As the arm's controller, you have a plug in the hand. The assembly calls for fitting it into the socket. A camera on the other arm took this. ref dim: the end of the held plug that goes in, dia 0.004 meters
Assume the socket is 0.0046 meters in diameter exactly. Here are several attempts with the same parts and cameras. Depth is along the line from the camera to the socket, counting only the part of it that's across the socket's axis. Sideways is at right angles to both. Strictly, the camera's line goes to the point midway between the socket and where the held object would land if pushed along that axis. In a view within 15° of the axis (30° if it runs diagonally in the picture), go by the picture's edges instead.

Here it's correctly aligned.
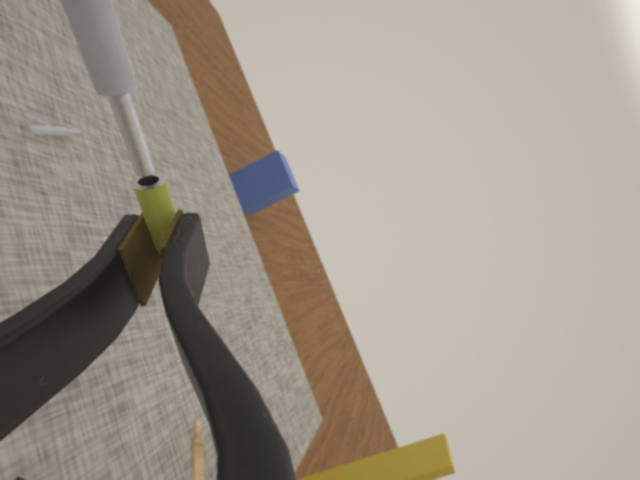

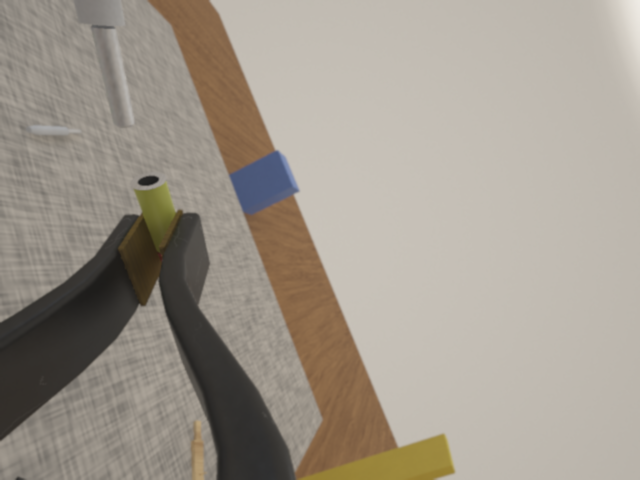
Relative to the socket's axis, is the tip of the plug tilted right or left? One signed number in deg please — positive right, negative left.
-7

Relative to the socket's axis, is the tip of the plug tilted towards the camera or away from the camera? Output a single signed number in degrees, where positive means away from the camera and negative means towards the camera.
-4

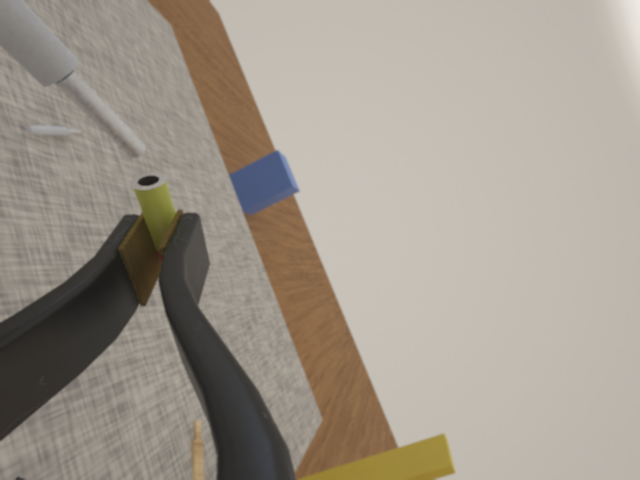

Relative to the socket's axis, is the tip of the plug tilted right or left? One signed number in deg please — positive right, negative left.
+25

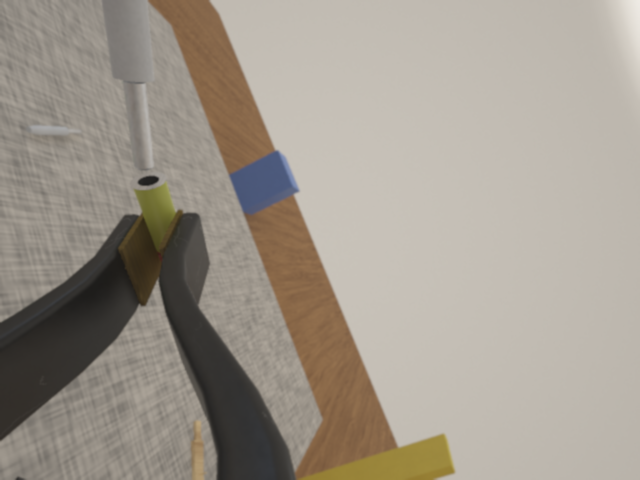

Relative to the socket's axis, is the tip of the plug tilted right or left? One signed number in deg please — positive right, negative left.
-11

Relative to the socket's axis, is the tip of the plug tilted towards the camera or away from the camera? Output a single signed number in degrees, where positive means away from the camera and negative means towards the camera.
-6
